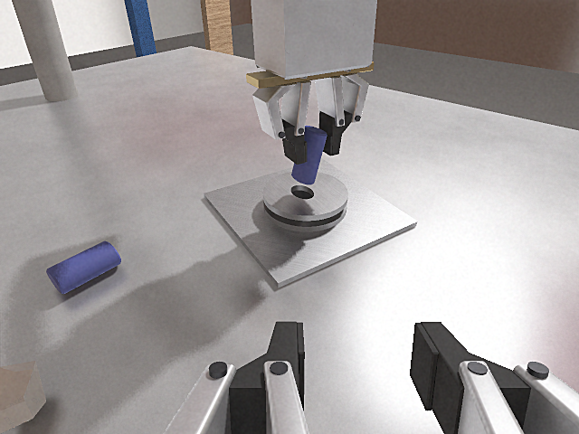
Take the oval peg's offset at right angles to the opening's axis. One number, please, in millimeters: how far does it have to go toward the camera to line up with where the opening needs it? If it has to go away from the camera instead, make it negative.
-5.2 mm

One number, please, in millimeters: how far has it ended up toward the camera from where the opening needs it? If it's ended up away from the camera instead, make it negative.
+5.2 mm

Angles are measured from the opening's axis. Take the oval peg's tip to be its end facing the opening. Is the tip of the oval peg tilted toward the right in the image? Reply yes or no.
no

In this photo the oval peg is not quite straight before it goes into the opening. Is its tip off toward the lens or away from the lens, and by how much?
Toward the lens, 10.8°
